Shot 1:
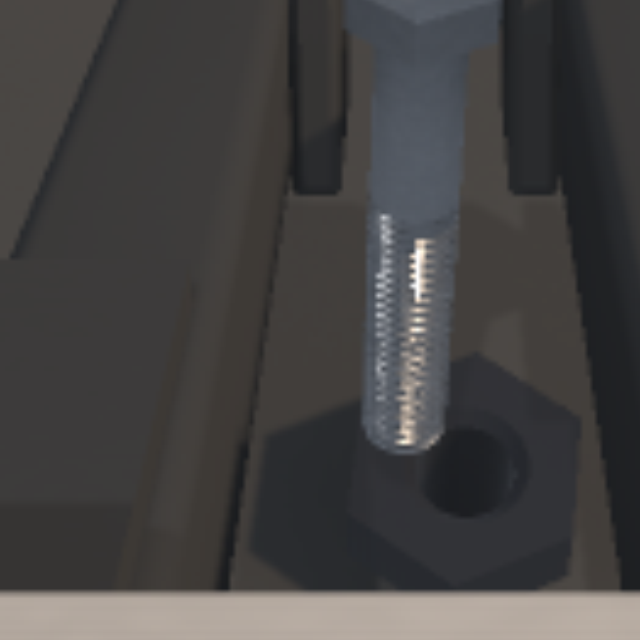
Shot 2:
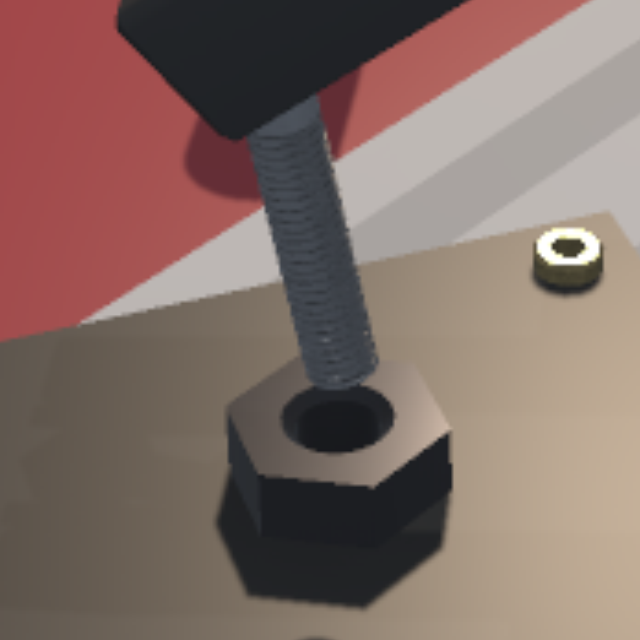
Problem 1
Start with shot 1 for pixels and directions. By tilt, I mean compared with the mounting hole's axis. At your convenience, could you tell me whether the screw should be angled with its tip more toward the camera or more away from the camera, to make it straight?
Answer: Away
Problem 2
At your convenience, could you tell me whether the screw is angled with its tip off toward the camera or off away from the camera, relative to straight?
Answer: Toward
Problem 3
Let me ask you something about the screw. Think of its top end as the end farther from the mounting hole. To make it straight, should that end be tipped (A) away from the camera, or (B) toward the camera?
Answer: B
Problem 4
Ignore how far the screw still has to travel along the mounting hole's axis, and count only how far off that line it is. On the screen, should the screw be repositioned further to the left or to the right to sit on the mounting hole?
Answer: It should be repositioned further to the right.
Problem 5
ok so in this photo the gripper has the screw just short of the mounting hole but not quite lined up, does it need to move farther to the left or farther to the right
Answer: farther to the right
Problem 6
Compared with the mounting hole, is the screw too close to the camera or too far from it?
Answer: Too close
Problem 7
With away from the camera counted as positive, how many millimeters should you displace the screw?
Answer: 1 mm
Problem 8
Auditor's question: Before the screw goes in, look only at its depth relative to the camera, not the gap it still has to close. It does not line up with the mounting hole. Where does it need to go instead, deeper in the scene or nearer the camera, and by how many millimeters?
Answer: Deeper in the scene, 1 mm
